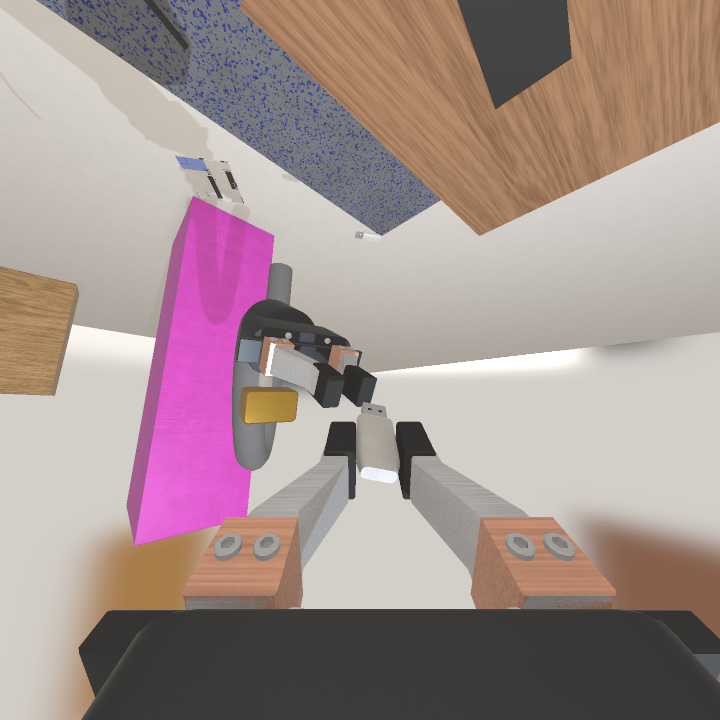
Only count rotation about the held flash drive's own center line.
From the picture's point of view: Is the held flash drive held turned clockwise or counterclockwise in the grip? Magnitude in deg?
14 deg clockwise
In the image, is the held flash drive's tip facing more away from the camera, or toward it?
away
